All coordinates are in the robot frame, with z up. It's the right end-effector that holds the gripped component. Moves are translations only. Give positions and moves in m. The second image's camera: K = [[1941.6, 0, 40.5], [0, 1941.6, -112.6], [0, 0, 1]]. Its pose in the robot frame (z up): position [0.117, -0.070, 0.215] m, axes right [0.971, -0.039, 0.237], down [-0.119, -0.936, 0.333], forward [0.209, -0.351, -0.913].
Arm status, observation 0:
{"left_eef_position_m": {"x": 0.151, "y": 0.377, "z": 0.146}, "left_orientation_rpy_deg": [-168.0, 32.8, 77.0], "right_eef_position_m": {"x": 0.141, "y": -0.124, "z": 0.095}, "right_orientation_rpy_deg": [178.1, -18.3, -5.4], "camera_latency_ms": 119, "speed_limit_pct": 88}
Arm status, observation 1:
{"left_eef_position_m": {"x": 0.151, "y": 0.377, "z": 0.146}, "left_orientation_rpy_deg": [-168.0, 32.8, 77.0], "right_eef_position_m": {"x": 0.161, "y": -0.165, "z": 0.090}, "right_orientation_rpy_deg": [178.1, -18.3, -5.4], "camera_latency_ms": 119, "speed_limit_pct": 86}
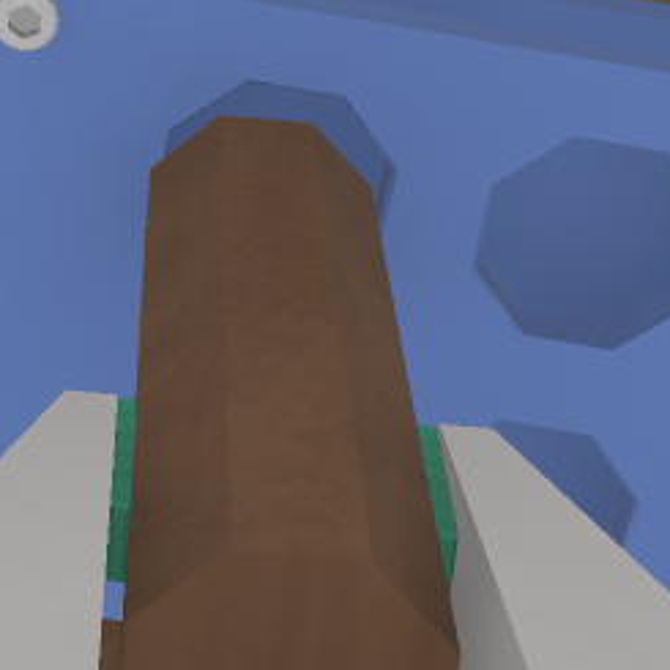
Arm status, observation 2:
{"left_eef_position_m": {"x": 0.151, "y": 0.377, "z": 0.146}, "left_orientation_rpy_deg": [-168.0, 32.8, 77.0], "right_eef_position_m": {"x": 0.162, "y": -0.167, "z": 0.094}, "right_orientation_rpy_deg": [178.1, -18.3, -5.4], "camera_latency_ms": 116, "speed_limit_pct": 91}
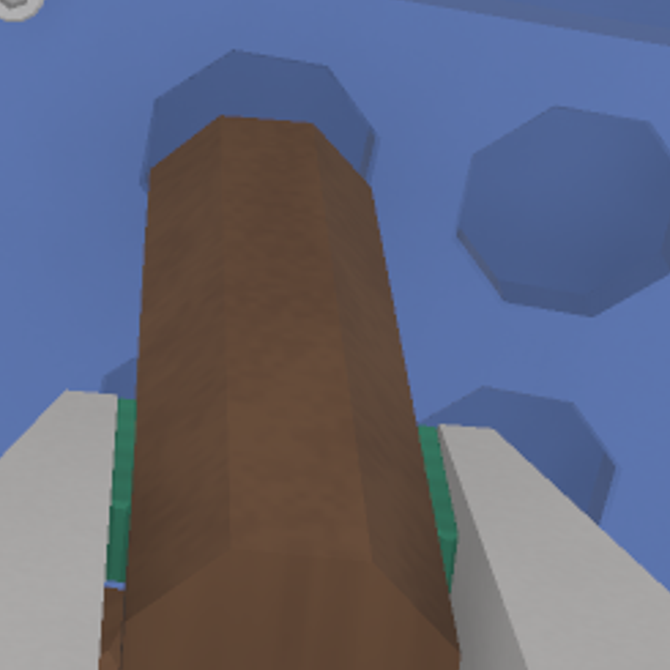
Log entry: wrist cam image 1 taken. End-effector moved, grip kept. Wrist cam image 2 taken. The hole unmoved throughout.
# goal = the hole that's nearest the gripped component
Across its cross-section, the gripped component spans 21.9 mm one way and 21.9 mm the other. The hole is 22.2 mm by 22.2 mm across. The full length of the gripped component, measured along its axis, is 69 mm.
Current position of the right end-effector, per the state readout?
{"x": 0.162, "y": -0.167, "z": 0.094}
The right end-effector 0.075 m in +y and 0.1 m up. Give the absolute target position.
{"x": 0.162, "y": -0.092, "z": 0.194}
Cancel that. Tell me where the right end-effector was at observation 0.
{"x": 0.141, "y": -0.124, "z": 0.095}
